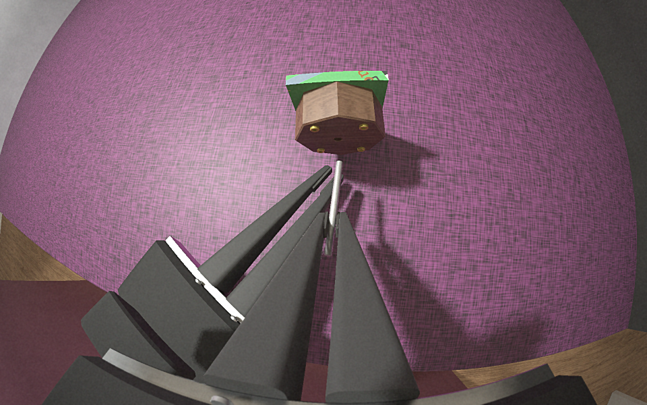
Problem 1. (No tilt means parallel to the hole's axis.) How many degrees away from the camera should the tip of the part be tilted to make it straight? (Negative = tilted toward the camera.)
-13°

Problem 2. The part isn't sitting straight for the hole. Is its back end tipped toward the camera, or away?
Toward

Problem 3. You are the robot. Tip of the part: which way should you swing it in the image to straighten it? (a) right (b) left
b

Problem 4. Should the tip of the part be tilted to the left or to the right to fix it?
The tip should be tilted to the left.
